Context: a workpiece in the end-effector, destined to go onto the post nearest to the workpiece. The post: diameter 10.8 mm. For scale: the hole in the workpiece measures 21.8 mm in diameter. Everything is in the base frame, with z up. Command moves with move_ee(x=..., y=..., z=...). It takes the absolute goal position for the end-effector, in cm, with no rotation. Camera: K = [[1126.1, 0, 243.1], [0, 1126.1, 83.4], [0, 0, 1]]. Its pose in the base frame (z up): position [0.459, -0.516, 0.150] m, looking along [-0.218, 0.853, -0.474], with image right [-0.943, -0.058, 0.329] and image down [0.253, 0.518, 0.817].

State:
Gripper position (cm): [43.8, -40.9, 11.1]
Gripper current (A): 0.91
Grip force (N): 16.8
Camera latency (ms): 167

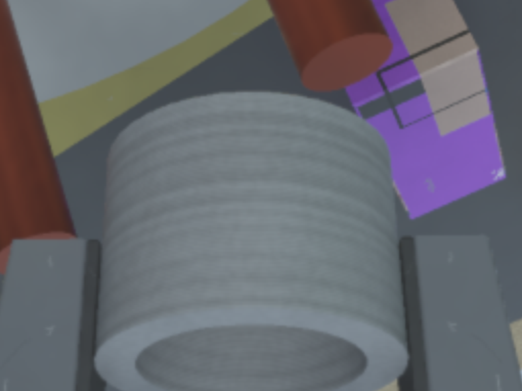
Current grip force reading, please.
16.8 N

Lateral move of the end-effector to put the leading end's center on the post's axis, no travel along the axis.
move_ee(x=42.4, y=-41.0, z=11.1)
